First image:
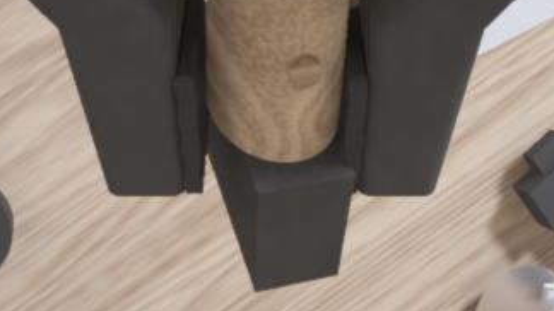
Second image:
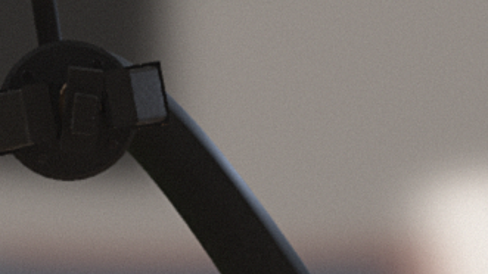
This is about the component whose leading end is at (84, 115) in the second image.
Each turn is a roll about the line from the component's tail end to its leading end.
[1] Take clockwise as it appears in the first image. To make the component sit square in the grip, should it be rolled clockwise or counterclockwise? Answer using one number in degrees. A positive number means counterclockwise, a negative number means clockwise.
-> -16
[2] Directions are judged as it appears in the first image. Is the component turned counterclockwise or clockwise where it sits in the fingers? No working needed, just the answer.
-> Counterclockwise
